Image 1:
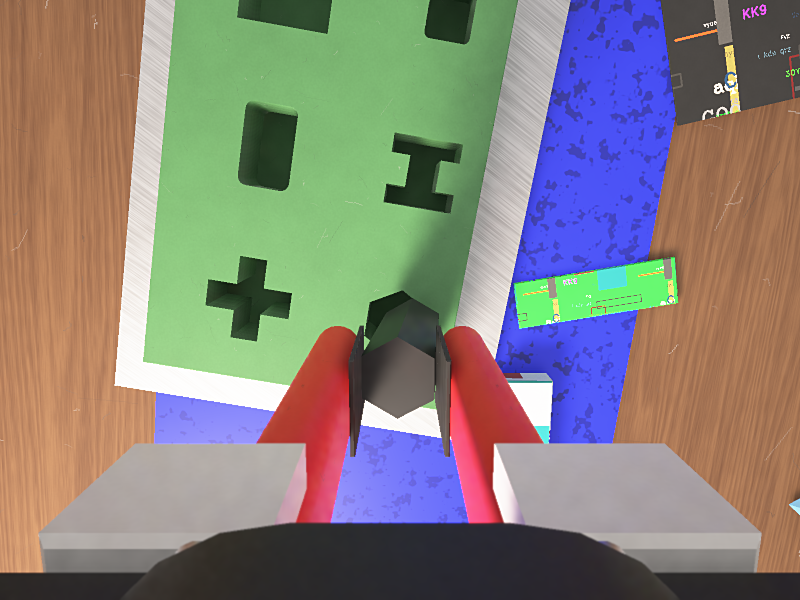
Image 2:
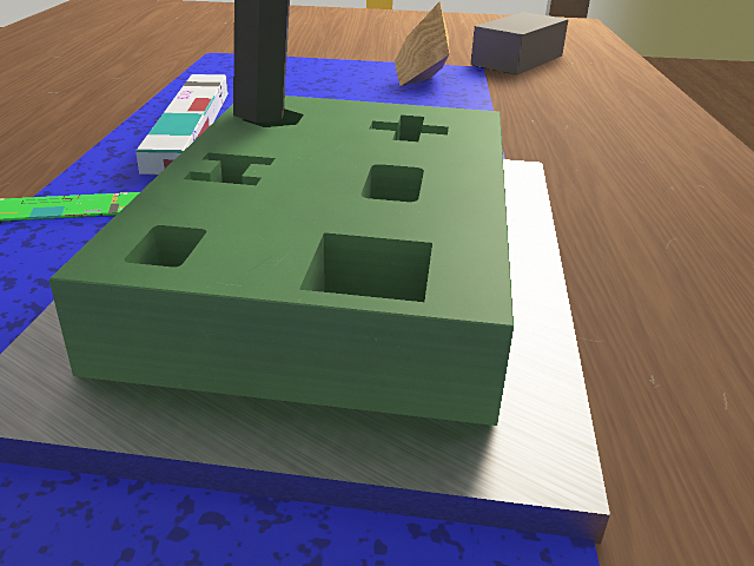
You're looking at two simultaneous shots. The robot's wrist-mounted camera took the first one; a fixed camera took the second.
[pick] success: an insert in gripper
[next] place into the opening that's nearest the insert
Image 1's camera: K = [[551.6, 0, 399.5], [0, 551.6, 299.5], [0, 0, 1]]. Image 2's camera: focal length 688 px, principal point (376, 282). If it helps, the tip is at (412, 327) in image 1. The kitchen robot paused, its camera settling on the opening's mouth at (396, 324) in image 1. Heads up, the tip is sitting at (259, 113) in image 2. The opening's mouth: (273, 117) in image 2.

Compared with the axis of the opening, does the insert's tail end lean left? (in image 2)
no
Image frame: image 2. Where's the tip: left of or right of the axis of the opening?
left
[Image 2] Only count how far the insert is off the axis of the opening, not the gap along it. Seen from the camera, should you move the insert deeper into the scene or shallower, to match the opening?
Shallower
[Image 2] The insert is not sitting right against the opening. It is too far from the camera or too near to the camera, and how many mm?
Too far from the camera, by 1.8 mm.
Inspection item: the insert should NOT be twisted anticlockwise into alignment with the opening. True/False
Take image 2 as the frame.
True
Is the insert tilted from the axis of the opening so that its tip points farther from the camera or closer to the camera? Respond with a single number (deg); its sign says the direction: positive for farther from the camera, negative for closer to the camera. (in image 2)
1
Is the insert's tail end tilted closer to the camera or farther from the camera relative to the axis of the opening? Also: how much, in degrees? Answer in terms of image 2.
closer, 1 degree
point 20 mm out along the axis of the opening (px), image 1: (396, 337)
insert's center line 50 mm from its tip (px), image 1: (401, 365)
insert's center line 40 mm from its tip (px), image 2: (262, 10)
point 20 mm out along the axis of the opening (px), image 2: (271, 67)
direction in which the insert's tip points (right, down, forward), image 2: [-0.12, 0.84, 0.53]
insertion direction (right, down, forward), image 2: [-0.03, 0.85, 0.52]
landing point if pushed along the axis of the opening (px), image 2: (259, 116)
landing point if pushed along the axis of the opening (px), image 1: (412, 327)
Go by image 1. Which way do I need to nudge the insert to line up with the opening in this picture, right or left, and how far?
Left, 5.9 mm
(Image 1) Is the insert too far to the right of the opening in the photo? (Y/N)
Y
